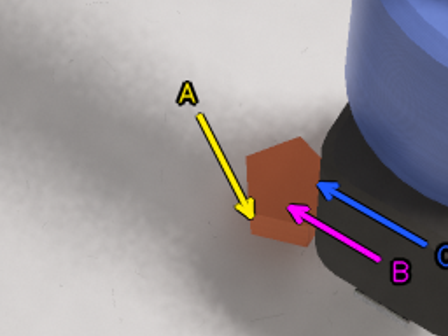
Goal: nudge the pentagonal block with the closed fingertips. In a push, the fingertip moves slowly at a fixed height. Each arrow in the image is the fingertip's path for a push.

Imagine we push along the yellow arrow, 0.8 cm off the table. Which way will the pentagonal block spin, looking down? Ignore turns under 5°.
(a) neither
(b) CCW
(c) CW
b
